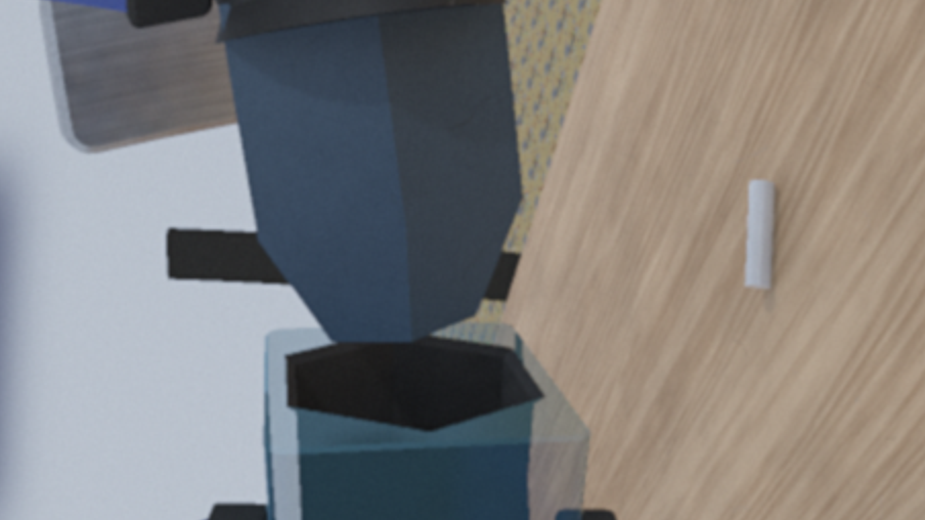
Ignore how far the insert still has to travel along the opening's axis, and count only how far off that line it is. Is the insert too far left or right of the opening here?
left

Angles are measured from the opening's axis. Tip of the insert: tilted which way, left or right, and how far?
8° to the right

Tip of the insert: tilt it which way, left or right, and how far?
8° to the left

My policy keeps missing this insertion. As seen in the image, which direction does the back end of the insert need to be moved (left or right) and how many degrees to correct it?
Right, 8 degrees

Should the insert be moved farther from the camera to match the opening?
Yes

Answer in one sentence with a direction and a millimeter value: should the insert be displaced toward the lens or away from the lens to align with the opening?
It should be displaced 5.6 mm away from the lens.

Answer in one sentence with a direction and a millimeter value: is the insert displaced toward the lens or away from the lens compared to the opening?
It is displaced 5.6 mm toward the lens.
